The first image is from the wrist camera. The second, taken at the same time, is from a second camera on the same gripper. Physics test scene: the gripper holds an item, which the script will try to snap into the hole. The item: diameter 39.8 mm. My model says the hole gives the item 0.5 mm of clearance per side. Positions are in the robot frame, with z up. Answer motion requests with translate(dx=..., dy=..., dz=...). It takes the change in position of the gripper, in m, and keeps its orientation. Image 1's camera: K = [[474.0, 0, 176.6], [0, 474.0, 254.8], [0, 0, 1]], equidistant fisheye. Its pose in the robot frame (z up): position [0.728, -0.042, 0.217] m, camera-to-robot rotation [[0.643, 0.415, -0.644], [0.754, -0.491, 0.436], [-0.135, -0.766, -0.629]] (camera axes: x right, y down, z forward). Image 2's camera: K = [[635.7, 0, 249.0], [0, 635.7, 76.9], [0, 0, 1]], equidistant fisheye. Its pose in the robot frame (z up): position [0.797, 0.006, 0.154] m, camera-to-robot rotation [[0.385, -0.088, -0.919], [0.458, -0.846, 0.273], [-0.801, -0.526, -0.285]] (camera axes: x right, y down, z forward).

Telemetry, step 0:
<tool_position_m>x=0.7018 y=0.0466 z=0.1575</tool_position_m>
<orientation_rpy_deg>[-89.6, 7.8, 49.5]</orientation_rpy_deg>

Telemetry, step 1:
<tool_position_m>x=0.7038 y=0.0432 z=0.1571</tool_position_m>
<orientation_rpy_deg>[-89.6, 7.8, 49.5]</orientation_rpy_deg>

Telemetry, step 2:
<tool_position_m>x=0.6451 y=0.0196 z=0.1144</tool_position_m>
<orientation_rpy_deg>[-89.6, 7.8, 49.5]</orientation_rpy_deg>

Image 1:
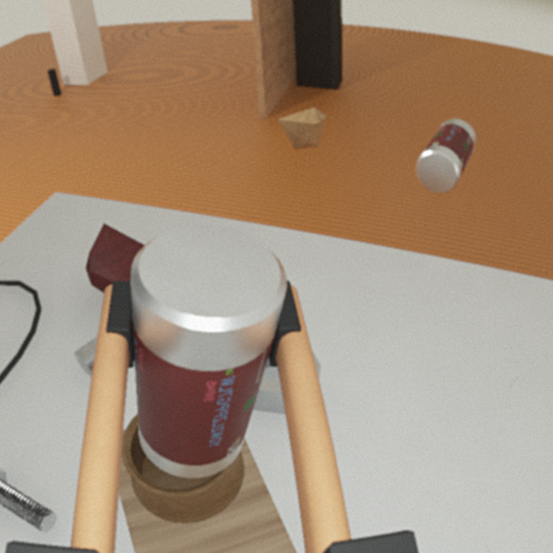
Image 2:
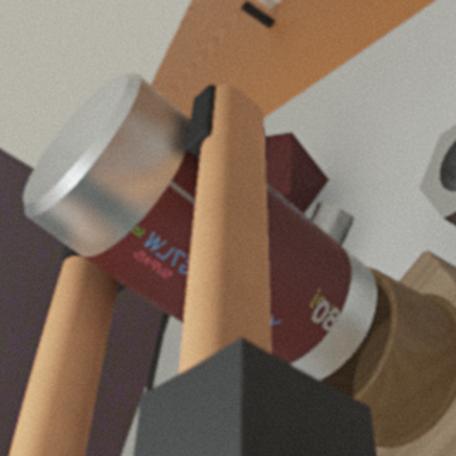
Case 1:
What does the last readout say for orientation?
[-89.6, 7.8, 49.5]
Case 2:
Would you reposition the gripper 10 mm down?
translate(dx=0.0000, dy=0.0000, dz=-0.0100)
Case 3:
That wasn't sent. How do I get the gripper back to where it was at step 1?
translate(dx=0.0587, dy=0.0236, dz=0.0427)
